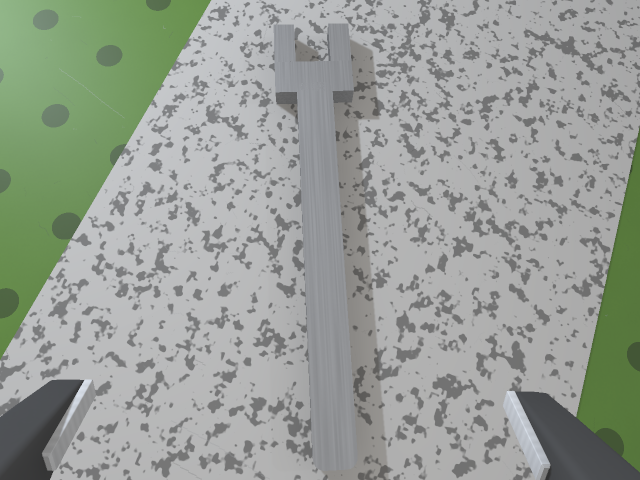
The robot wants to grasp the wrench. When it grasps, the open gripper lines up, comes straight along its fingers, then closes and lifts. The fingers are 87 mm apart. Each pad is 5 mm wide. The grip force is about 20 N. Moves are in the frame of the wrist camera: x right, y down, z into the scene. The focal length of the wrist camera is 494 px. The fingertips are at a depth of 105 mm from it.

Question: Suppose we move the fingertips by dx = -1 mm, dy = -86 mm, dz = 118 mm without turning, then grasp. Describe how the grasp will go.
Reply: It's held firmly, and lifts cleanly.

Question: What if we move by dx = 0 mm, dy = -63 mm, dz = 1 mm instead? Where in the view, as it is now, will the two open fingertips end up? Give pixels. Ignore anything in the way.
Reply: [98, 89] and [501, 106]
